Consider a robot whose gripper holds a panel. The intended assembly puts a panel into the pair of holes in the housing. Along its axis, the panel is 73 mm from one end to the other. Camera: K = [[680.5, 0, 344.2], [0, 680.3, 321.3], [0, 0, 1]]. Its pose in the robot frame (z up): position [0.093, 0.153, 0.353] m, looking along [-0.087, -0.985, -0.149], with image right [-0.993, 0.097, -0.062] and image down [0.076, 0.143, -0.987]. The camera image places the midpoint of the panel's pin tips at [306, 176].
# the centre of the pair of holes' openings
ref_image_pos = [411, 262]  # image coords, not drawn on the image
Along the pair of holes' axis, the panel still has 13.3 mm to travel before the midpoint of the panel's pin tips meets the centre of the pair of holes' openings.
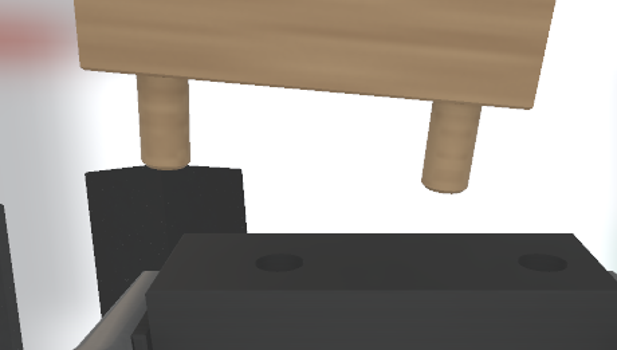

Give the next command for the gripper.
Tilt the panel's tail end 5° left and 2° away from the camera, pivoting on its tip. Shift the panel 15.8 mm right. Then push it straight in.
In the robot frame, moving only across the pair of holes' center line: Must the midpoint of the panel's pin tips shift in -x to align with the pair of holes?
yes
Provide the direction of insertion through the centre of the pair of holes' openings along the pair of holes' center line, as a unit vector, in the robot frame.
[0.03, -0.31, -0.95]
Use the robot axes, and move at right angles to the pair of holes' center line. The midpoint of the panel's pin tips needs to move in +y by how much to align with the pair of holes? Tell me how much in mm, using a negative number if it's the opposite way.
1.9
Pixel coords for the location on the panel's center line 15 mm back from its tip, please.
[312, 67]
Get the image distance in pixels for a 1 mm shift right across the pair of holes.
6.5
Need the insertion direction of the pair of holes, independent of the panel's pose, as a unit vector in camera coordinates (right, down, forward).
[0.00, 0.90, 0.44]
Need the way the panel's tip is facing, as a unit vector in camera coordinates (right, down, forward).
[-0.09, 0.87, 0.48]
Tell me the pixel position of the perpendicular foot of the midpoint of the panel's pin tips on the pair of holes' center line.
[415, 176]
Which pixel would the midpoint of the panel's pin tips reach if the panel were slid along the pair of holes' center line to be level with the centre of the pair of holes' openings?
[308, 261]
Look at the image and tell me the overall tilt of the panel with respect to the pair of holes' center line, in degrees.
6°
